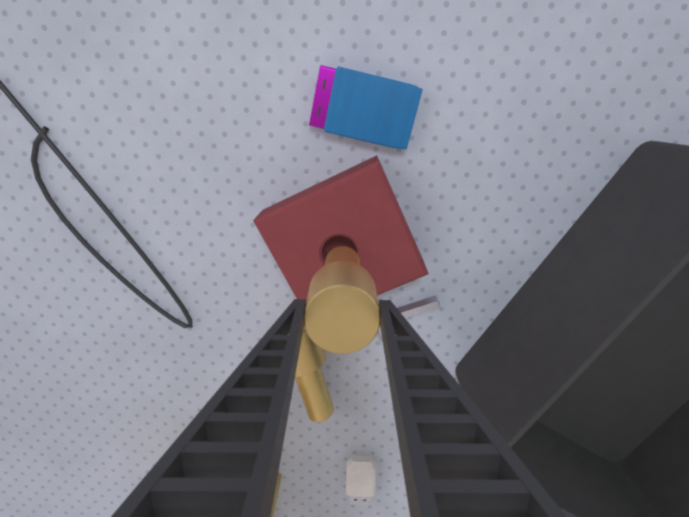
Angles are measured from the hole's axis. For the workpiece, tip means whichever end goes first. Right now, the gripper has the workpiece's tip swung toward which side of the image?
Left

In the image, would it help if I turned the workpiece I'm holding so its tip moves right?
Yes

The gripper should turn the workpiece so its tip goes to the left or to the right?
So the tip goes to the right.

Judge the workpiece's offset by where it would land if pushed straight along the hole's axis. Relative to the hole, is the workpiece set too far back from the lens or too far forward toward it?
Too far back from the lens, 1 mm.

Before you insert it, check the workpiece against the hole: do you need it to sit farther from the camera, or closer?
Closer

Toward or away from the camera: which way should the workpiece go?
Toward the camera

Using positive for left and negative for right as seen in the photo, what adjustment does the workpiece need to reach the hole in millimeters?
+2 mm

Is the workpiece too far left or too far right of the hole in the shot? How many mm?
Right, 2 mm
